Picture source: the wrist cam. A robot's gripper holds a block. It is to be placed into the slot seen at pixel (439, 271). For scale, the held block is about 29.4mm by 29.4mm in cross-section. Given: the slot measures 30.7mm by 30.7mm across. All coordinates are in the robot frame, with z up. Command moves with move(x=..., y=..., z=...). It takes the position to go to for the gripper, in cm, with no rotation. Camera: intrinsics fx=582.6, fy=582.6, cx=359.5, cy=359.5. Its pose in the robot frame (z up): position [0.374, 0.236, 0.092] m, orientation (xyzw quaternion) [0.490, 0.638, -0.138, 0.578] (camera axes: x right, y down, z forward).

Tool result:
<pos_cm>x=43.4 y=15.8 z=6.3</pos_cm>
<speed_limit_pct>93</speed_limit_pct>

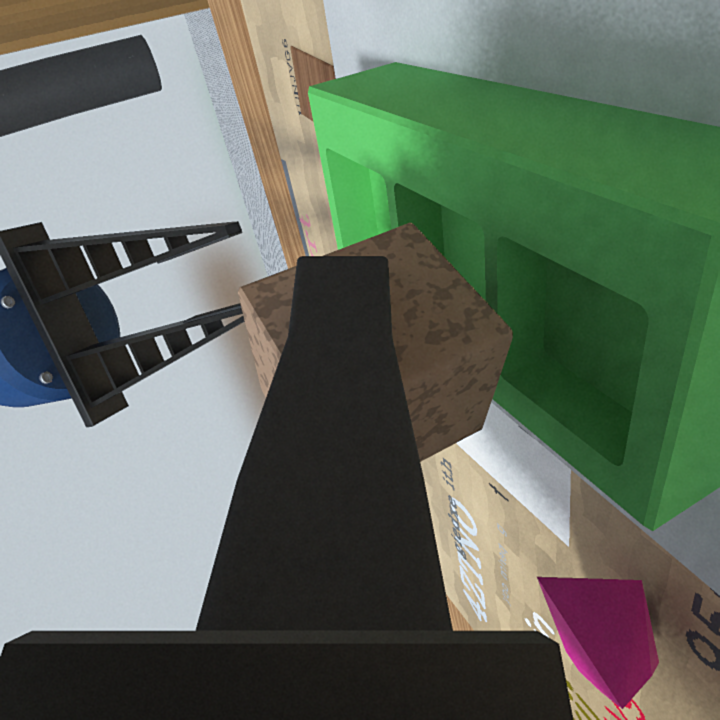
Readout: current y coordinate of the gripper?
15.8 cm

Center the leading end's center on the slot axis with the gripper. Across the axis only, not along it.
move(x=43.3, y=14.1, z=6.3)
